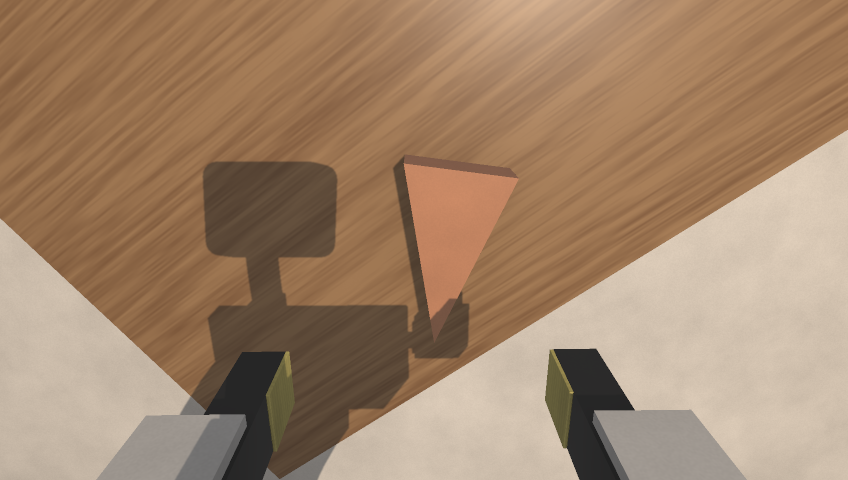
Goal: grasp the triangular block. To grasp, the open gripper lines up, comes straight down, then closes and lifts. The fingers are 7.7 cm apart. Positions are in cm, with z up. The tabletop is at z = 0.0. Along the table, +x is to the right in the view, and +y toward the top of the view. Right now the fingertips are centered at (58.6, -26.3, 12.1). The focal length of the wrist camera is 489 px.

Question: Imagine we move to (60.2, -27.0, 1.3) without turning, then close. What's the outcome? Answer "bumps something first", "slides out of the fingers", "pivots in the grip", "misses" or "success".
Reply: success

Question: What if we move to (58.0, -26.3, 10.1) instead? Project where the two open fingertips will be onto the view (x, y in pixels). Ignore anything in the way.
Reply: (288, 342) and (515, 340)

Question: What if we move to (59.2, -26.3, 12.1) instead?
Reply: (313, 377) and (568, 374)

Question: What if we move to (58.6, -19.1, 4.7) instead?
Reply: (320, 110) and (516, 109)

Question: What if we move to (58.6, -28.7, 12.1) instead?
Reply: (299, 441) and (540, 438)

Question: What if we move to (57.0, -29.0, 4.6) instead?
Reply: (301, 330) and (468, 329)

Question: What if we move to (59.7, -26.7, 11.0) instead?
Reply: (336, 366) and (572, 363)

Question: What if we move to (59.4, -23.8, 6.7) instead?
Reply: (341, 239) and (539, 238)
